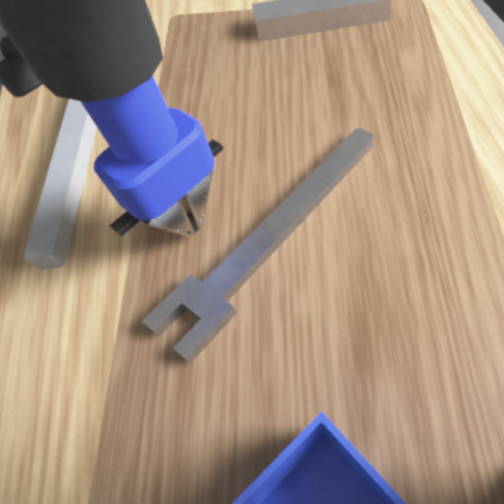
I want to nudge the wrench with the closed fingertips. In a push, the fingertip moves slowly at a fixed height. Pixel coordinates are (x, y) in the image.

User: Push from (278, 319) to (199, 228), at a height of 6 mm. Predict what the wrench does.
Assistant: It slides, and turns clockwise by about 25° (seen from above).
